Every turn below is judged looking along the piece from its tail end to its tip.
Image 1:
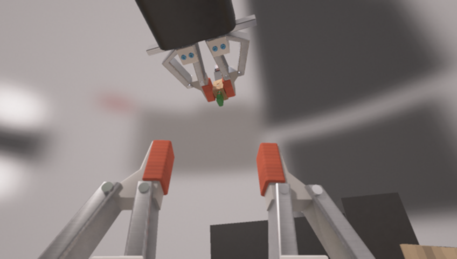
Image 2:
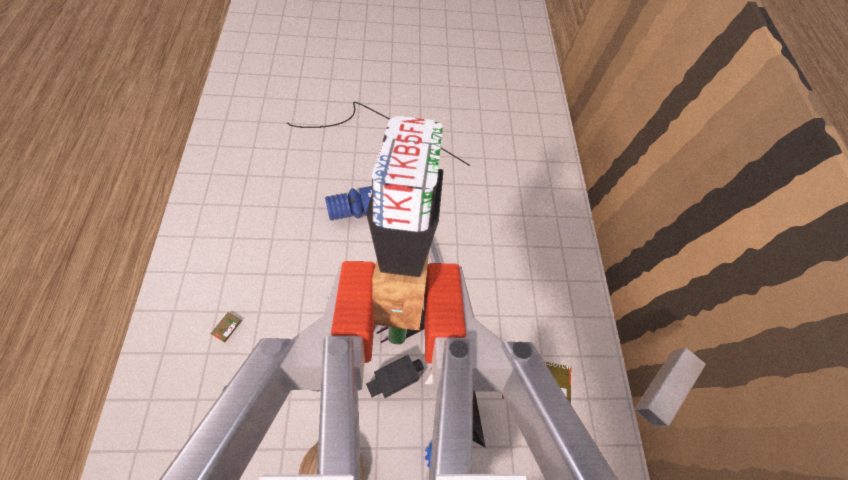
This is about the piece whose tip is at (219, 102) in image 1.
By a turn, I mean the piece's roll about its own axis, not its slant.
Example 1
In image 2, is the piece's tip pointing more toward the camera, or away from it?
away
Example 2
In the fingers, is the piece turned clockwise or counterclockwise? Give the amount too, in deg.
clockwise, 6 degrees
